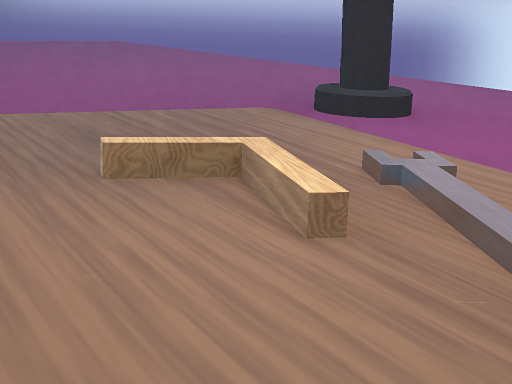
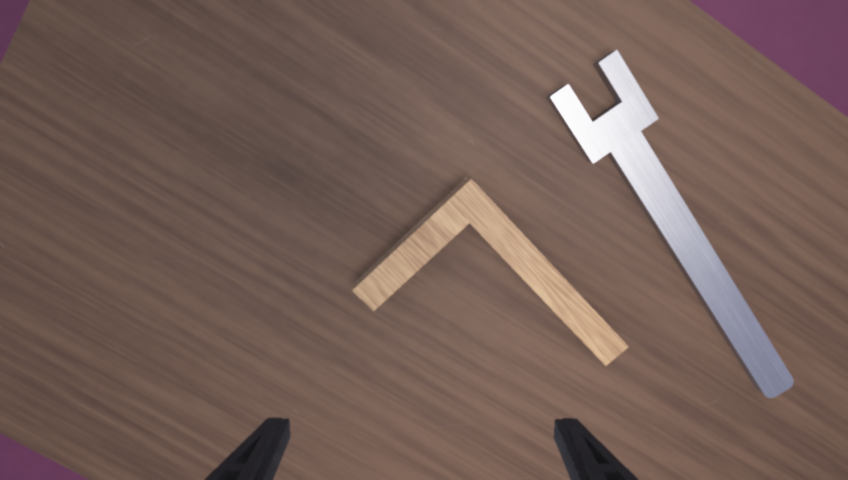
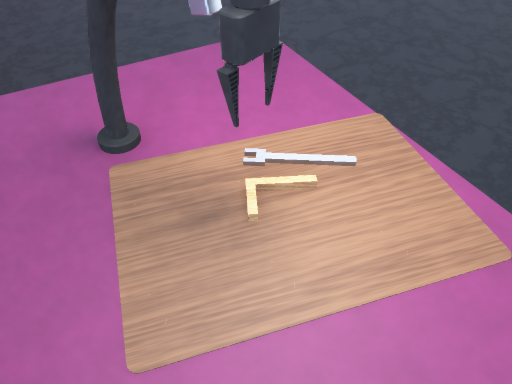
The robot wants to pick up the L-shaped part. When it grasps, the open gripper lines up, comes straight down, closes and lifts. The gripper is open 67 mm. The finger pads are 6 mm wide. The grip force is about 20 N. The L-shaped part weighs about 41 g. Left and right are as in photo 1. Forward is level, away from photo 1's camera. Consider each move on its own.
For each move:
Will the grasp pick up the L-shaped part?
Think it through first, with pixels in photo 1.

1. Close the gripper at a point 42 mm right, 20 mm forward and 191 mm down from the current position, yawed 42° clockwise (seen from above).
Open fingertips: [242, 154] and [280, 178]
Their height above the table: 4 mm
Way in: a finger hits the L-shaped part at [283, 149].
Answer: No.

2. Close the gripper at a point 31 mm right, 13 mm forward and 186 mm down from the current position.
Open fingertips: [189, 150] and [293, 166]
Their height above the table: 9 mm
Way in: clear.
The fingers overlap it by 11 mm from their tips.
They meet a corner or a slope.
That's too steep for friction to hold.
Answer: No.

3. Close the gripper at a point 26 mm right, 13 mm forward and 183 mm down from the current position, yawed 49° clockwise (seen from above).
Open fingertips: [222, 141] and [242, 163]
Their height above the table: 12 mm
Way in: clear.
The fingers overlap it by 7 mm from their tips.
Width at the pads: 16 mm
Once gripped, the pads press on it head-on.
Weight: about 41 g
Center of mass: [240, 171], 38 mm horizontally from the middle of where it's gripped
The pads can hold that.
Answer: Yes.

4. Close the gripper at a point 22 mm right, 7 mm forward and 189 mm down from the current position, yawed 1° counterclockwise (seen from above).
Open fingertips: [172, 157] and [278, 172]
Their height above the table: 6 mm
Way in: a finger hits the L-shaped part at [281, 147].
Answer: No.

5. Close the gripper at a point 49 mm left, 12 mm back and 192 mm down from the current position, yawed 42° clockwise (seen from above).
Open fingertips: [78, 158] and [93, 185]
Their height above the table: 3 mm
Way in: clear.
Between the pads: nothing. They close 6 mm to the side of it.
Answer: No.
